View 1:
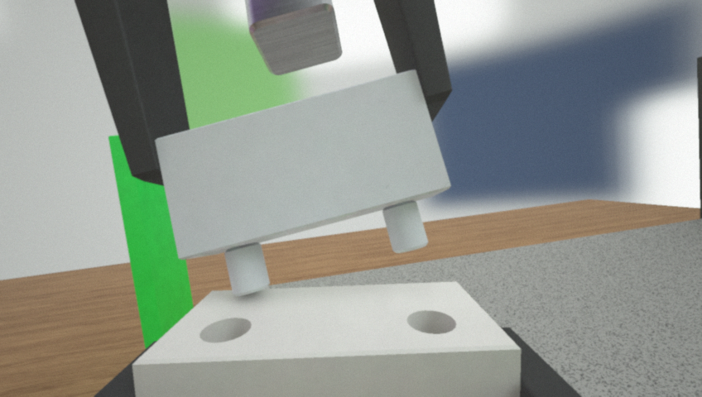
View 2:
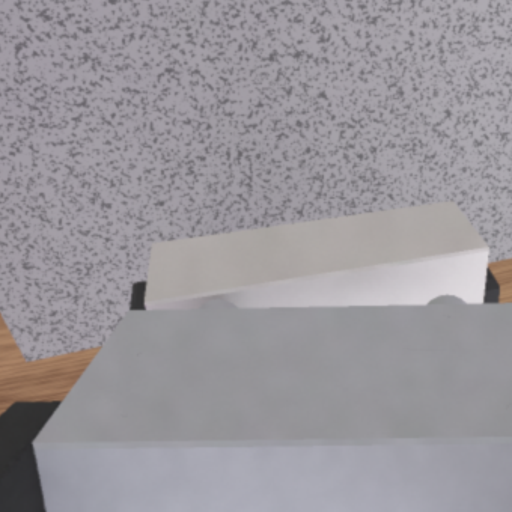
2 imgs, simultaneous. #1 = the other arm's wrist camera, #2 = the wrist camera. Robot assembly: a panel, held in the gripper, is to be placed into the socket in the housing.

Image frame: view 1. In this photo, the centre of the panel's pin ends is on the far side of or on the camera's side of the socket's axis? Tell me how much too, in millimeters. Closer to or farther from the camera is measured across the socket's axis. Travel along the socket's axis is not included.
Far side, 13.6 mm
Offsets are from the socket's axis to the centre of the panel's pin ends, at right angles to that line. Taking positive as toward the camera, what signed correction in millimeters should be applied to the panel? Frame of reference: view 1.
+13.6 mm
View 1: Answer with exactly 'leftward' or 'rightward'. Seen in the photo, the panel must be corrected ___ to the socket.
leftward
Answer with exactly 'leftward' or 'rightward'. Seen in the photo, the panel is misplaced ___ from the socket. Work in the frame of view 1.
rightward
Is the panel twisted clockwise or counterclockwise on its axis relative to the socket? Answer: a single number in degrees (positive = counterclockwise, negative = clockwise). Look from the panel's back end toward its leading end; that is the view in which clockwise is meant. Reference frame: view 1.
-1
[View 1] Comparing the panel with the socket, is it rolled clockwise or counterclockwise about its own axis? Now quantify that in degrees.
Clockwise, 1 deg
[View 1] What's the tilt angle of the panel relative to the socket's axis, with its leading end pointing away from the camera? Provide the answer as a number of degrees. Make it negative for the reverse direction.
-13
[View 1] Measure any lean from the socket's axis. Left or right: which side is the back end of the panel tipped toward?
Left
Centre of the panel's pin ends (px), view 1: (331, 270)
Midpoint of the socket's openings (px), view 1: (329, 325)
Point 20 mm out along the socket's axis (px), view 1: (324, 208)
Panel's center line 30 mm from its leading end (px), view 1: (297, 137)
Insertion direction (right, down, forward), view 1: [0.03, 0.99, 0.10]
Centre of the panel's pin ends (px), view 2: (332, 317)
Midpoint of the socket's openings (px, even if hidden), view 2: (329, 358)
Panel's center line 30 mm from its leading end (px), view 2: (324, 470)
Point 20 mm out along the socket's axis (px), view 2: (357, 463)
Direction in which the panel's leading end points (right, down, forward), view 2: [0.02, -0.24, 0.97]
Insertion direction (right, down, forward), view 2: [-0.21, -0.42, 0.88]
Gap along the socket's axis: 5.0 mm
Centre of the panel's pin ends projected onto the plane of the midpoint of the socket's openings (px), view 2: (326, 296)
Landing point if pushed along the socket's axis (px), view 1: (332, 293)
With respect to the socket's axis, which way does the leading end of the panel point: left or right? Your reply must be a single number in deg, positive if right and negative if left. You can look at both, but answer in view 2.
+10
